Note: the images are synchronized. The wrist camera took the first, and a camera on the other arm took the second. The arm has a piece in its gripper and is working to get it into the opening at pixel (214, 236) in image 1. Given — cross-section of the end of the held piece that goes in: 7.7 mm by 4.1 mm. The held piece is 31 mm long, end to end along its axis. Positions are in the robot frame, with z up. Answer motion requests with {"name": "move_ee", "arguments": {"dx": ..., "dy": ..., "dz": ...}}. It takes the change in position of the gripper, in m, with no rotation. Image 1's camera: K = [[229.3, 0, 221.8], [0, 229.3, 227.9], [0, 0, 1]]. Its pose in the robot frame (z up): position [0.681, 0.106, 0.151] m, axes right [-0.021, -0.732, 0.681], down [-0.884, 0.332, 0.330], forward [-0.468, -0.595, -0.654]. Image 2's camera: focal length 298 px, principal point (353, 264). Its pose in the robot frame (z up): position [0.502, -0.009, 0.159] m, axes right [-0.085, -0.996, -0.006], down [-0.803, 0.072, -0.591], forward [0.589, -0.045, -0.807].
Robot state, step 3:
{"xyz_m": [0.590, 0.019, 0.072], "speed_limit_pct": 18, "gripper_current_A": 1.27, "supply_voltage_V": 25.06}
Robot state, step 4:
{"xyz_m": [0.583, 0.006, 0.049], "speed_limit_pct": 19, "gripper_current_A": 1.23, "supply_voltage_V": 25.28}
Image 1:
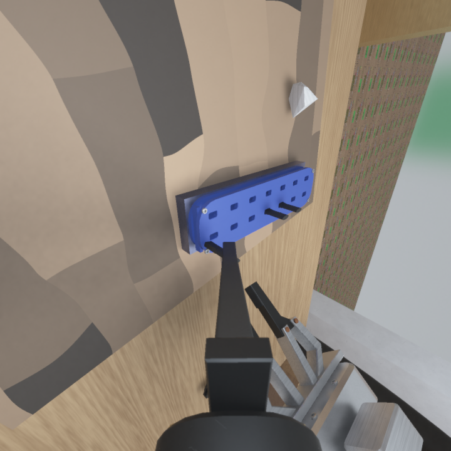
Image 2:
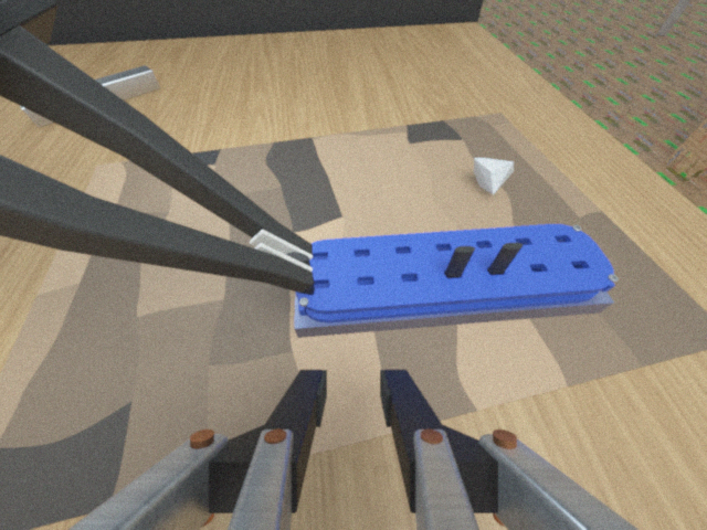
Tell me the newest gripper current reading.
1.23 A
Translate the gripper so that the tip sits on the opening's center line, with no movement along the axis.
{"name": "move_ee", "arguments": {"dx": 0.004, "dy": -0.007, "dz": 0.000}}
